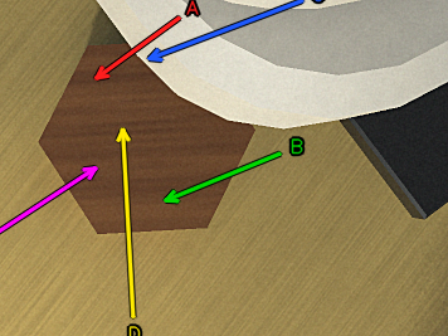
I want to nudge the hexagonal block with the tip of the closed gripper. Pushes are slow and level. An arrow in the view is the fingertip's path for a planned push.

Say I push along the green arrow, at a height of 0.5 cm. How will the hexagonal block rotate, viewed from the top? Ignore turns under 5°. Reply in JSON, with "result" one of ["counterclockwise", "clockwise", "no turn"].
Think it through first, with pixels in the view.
The push goes from (279, 153) to (166, 200).
In the view, it goes mostly left.
The center of mass is at (143, 139).
The push's line passes below the center of mass.
Pushing left, below the center of mass, turns it clockwise.
Answer: {"result": "clockwise"}
